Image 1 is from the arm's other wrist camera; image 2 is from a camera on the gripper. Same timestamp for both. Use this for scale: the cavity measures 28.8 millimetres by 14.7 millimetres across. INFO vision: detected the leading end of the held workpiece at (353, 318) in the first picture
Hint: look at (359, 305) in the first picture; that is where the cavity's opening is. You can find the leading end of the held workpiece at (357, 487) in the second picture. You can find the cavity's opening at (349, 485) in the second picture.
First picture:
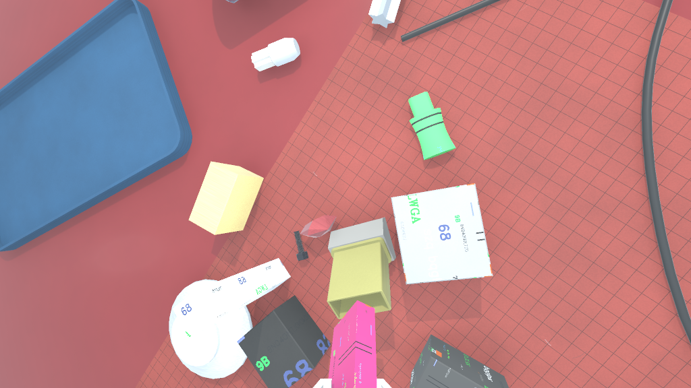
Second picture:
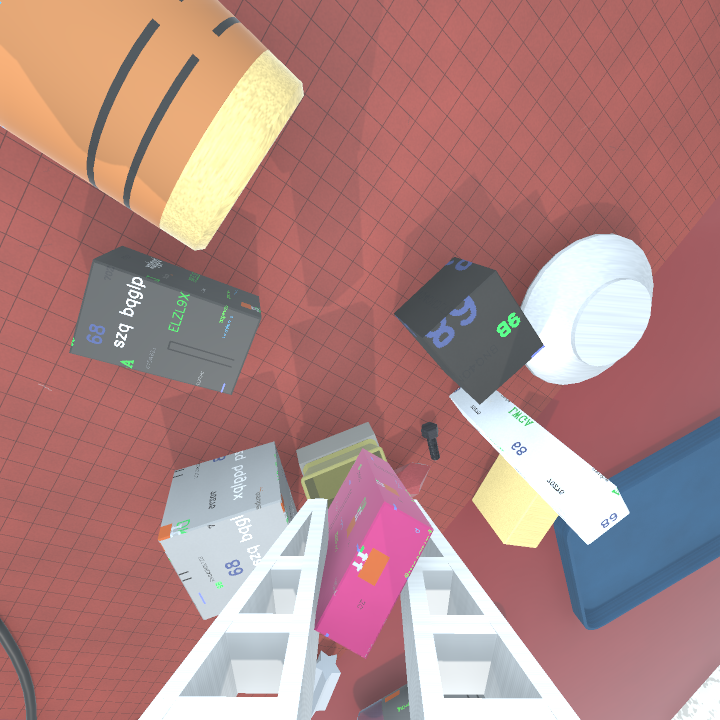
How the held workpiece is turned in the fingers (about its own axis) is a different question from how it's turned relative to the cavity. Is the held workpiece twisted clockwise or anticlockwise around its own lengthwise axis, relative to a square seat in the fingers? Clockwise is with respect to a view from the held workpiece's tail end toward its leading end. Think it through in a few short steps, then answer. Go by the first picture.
Across its leading end, its midline runs from (345, 314) to (362, 321)
Square in the fingers, that would run from (343, 317) to (363, 318)
So it's rolled about 29° clockwise
Final answer: clockwise
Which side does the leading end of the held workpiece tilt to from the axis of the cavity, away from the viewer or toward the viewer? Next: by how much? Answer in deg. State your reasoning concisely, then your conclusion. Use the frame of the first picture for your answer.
Leading end at (353, 318)
30 mm back along its center line: (351, 375)
If it were straight, that would be at (350, 379)
The difference has a component of 3.5 px toward the viewer
At about 1.17 px/mm, that's 3.5 / 1.17 = 3.0 mm
Its tail end leans asin(3.0 / 30) = 6° that way, so its leading end points away from the viewer
Final answer: 6° away
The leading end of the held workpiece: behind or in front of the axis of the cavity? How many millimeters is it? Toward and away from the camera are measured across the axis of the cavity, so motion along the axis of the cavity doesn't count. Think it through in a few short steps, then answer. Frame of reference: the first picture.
Leading end at (353, 318), cavity at (359, 305)
Gap along the axis ≈ 7.4 mm
Pushed straight in, it lands at (354, 305)
Its miss has a component of 0.4 px away from the viewer
Scale that way ≈ 1.18 px/mm
Offset = 0.4 / 1.18 = 0.3 mm
Final answer: 0.3 mm behind
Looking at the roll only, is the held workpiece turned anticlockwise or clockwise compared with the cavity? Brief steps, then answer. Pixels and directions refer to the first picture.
Across its leading end, its midline runs from (345, 314) to (362, 321)
Matched to the cavity, that would run from (350, 311) to (357, 324)
So it's rolled about 39° anticlockwise
Final answer: anticlockwise
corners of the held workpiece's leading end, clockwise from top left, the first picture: (357, 299), (374, 307), (350, 334), (334, 327)
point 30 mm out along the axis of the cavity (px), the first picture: (356, 362)
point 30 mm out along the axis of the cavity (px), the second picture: (353, 500)
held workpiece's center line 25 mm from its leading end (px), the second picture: (362, 509)
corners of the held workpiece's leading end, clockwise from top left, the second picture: (362, 447), (388, 462), (352, 527), (326, 512)
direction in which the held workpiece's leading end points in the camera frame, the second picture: [-0.07, 0.09, 0.99]
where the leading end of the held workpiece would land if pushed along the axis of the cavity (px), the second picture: (356, 484)
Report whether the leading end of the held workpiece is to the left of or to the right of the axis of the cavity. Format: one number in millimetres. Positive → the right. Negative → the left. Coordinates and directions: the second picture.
+2.4
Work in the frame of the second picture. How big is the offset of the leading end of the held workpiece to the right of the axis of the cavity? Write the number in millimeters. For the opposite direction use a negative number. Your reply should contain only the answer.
+2.4
